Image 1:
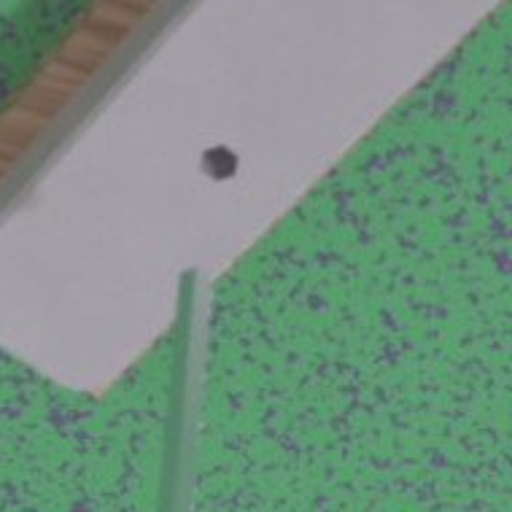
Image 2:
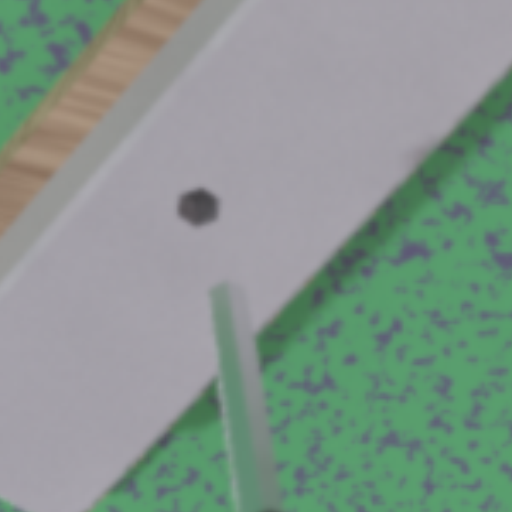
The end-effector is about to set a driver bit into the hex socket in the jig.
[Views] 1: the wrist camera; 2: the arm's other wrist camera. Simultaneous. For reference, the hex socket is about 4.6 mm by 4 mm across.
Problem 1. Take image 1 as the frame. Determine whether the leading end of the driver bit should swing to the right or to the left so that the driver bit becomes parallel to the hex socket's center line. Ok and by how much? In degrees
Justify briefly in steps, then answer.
Leading end at (195, 279)
20 mm back along its center line: (182, 423)
If it were straight, that would be at (192, 400)
The difference has a component of 8.9 px to the left
At about 10.38 px/mm, that's 8.9 / 10.38 = 0.9 mm
Its tail end leans asin(0.9 / 20) = 3° that way, so its leading end points to the right
=> 3° left
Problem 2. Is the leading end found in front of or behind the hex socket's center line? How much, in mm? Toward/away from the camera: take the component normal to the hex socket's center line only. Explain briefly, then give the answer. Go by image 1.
Image 1: leading end at (195, 279), hex socket at (219, 163)
Image 2: leading end at (227, 298), hex socket at (199, 207)
Let g be the gap along the axis, d the offset away from image 1's camera, and s the offset to the right in image 1
s ≈ -2.2 mm
In image 1 it looks 11.5 mm out along the axis: 0.52 g + 0.86 d + 0.01 s = 11.5
In image 2 it looks 8.0 mm out along the axis: 0.54 g - 0.84 d = 8.0
Solving: g = 18.4 mm, d = 2.3 mm
=> 2.3 mm behind
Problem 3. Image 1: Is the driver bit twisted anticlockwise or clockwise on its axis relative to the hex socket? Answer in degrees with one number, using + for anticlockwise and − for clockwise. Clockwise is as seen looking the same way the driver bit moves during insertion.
8
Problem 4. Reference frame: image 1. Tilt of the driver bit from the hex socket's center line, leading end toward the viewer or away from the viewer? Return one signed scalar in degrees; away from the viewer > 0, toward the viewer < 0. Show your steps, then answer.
Leading end at (195, 279)
20 mm back along its center line: (182, 423)
If it were straight, that would be at (192, 400)
The difference has a component of 24.8 px away from the viewer
At about 8.23 px/mm, that's 24.8 / 8.23 = 3.0 mm
Its tail end leans asin(3.0 / 20) = 9° that way, so its leading end points toward the viewer
=> -9
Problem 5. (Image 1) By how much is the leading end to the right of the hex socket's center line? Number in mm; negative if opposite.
-2.2
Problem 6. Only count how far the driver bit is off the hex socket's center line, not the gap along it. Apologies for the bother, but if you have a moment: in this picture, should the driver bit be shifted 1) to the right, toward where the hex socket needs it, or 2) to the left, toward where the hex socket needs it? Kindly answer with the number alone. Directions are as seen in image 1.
1
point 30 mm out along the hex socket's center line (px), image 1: (216, 328)
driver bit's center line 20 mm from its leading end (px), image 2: (243, 405)
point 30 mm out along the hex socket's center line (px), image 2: (205, 397)
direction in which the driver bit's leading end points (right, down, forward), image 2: [-0.15, -0.55, 0.82]
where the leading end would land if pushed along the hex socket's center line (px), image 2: (221, 186)
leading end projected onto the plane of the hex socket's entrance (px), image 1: (198, 181)
